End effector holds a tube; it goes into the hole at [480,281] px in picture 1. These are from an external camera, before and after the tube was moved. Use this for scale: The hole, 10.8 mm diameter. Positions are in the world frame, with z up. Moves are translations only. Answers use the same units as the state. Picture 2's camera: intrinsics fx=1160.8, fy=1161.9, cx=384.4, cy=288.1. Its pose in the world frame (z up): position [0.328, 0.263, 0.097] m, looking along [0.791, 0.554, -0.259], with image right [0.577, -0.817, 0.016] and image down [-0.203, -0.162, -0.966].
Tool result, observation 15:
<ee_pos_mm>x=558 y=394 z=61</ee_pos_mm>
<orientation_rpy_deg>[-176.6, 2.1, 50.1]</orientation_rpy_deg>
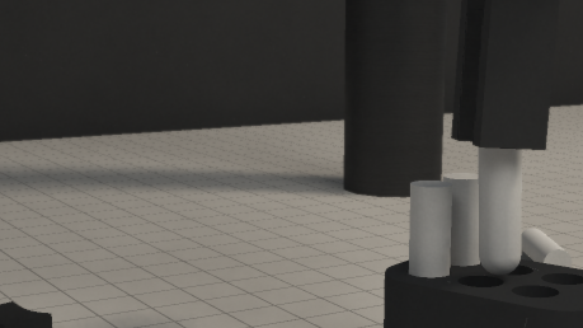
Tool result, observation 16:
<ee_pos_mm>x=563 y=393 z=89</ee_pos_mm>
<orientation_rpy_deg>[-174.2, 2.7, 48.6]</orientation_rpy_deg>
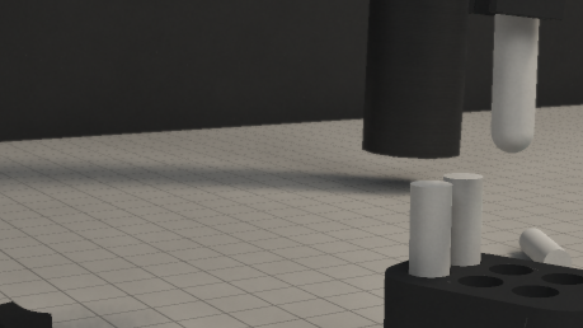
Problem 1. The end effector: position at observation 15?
x=558 y=394 z=61
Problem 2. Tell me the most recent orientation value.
[-174.2, 2.7, 48.6]
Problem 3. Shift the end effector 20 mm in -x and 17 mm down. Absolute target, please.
x=543 y=393 z=72
